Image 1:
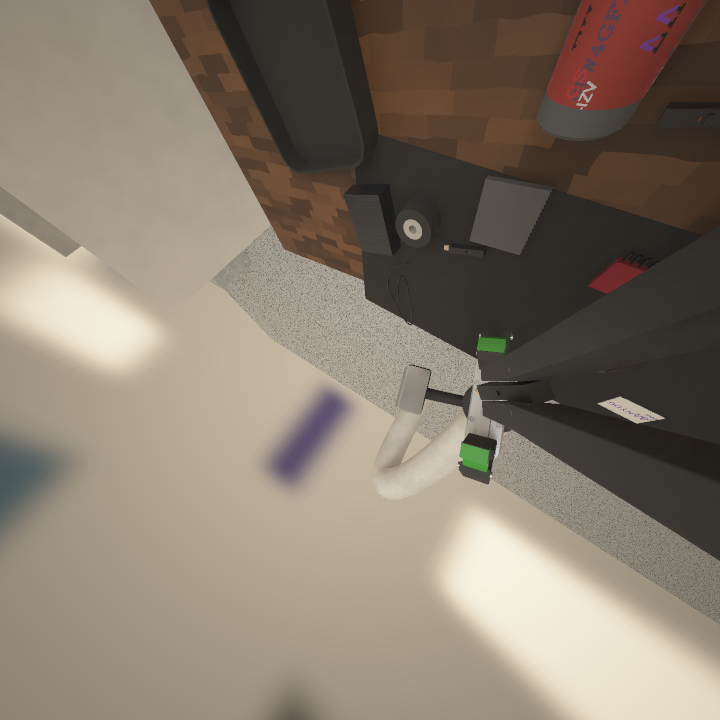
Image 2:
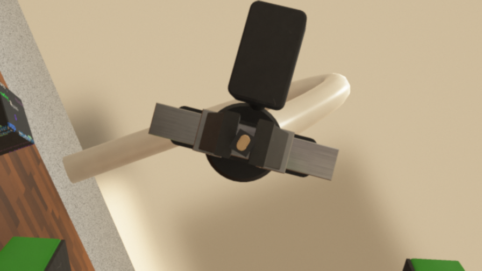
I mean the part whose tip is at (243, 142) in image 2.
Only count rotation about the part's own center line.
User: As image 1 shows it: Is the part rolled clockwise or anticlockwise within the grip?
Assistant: anticlockwise
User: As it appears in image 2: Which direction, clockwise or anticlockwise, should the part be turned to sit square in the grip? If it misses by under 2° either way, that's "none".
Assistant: anticlockwise
